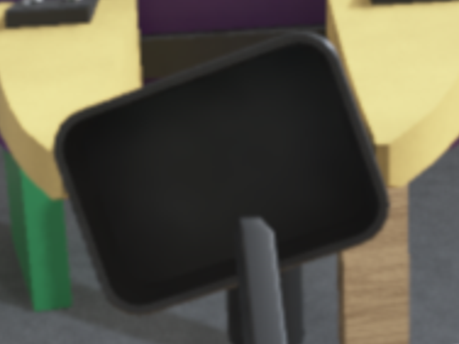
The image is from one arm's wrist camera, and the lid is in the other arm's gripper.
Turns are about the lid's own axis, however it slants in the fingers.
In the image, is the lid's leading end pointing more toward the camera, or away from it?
Toward

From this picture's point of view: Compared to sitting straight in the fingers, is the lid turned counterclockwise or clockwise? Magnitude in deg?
17.1° counterclockwise

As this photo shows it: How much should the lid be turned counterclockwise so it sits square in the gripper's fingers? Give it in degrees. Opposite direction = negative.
-17.1
